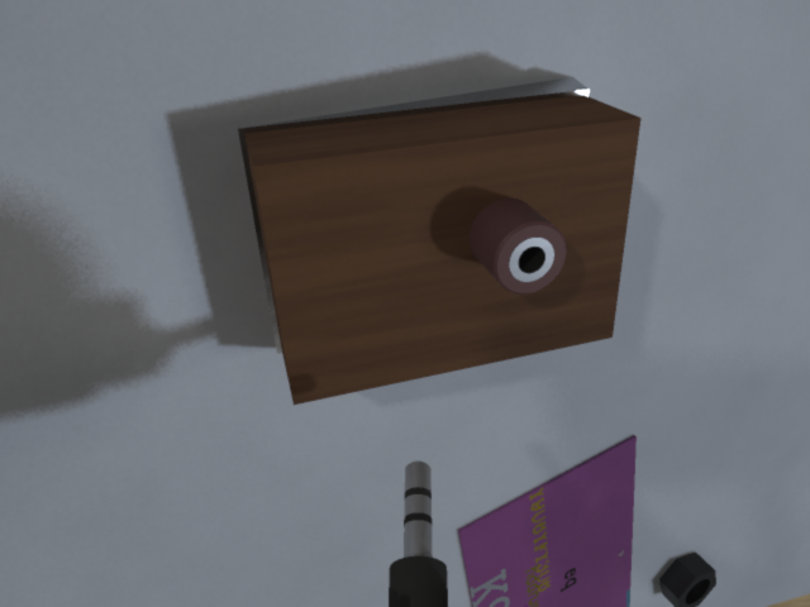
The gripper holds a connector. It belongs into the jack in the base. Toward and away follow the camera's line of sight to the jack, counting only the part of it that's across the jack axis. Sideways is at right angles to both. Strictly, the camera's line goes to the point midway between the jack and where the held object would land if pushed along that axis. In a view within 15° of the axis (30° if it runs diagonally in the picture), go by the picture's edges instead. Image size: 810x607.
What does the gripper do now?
Tilt the connector's rear end 21.7° right and 6.0° towards the camera, pivoting on its tip. Move the connector 28.1 mm right and 12.5 mm towards the camera. Then push it straight in.
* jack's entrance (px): (531, 259)
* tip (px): (417, 465)
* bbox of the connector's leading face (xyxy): [408, 460, 426, 470]
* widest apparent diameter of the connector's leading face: 18 px
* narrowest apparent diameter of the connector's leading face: 10 px
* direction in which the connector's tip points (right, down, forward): [0.00, -0.70, 0.71]
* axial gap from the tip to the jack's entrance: 7.8 mm
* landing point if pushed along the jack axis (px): (402, 429)
